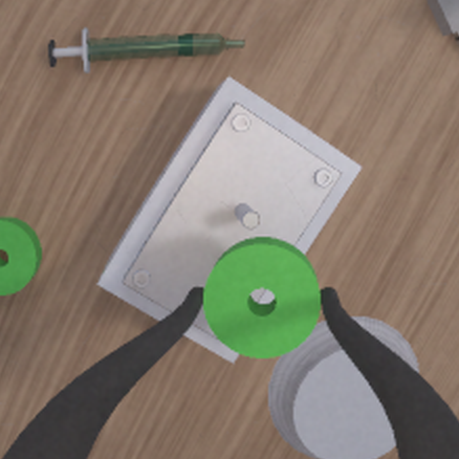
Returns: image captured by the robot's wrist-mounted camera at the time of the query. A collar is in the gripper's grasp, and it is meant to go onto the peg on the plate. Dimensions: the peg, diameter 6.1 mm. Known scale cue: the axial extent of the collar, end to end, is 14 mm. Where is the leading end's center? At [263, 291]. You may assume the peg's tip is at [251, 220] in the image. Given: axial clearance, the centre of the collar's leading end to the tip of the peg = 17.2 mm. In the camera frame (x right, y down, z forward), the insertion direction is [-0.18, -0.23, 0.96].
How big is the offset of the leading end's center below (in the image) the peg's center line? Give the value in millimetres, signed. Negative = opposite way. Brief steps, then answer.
Leading end at [263, 291], peg at [251, 220]
Gap along the axis ≈ 17.2 mm
Pushed straight on, it lands at [255, 278]
Its miss has a component of 58.6 px down in the image
Scale that way ≈ 3.04 px/mm
Offset = 58.6 / 3.04 = 19.3 mm
Answer: 19.3

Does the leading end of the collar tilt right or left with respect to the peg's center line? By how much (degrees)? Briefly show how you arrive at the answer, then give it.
Leading end at [263, 291]
10 mm back along its center line: [262, 299]
If it were straight, that would be at [268, 299]
The difference has a component of 6.2 px left
At about 3.45 px/mm, that's 6.2 / 3.45 = 1.8 mm
Its tail end leans asin(1.8 / 10) = 10° that way, so its leading end points right
Answer: Right, 10 degrees

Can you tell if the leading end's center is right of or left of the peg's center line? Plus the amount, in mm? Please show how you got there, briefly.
Leading end at [263, 291], peg at [251, 220]
Gap along the axis ≈ 17.2 mm
Pushed straight on, it lands at [255, 278]
Its miss has a component of 4.0 px right
Scale that way ≈ 3.06 px/mm
Offset = 4.0 / 3.06 = 1.3 mm
Answer: Right, 1.3 mm

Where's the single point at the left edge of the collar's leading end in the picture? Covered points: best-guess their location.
[208, 291]

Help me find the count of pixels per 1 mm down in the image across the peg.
3.1

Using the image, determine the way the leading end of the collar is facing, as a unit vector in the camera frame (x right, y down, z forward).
[-0.01, -0.23, 0.97]
